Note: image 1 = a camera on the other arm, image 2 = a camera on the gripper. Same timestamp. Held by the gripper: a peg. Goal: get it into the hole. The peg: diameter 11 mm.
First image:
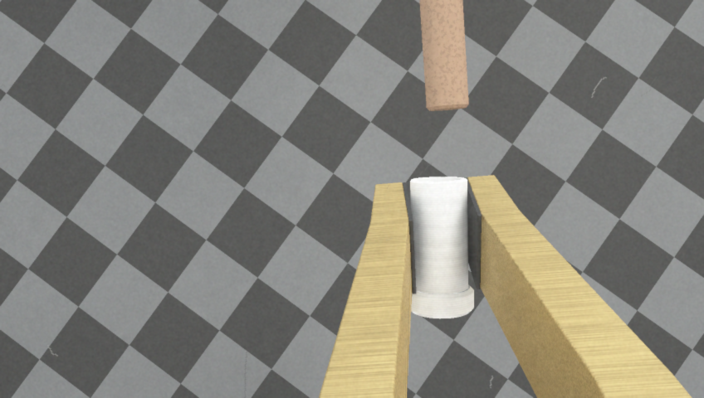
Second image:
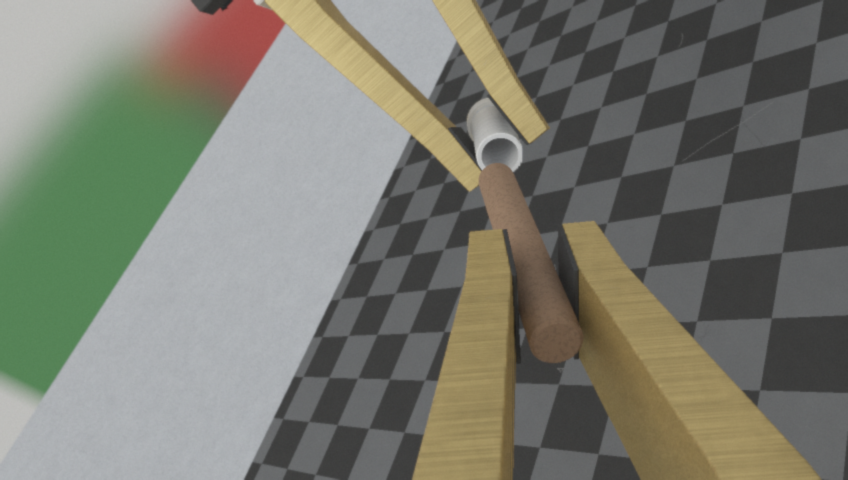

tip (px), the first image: [447, 109]
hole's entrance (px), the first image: [438, 179]
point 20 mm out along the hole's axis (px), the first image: [437, 104]
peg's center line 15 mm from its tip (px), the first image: [444, 51]
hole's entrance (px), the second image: [499, 155]
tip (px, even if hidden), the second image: [496, 178]
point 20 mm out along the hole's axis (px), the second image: [505, 179]
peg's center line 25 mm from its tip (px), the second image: [509, 213]
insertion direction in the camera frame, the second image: [0.00, -0.46, 0.89]
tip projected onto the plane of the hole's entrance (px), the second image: [491, 156]
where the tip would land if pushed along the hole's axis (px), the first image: [448, 179]
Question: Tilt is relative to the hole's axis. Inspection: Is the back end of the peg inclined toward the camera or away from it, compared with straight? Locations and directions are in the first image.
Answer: The back end is inclined 1.8° away from the camera.
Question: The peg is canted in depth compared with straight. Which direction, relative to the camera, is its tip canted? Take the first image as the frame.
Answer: Toward the camera
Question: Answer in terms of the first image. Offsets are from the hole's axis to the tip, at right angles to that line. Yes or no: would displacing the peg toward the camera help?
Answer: No
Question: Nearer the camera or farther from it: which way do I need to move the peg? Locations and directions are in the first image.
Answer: Farther from it.
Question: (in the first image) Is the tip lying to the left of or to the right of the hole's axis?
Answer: right
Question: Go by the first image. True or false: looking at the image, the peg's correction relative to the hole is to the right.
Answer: False
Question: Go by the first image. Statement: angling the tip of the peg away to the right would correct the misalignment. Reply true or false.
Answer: false
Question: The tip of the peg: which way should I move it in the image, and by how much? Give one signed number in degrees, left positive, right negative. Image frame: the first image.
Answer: 2.9°
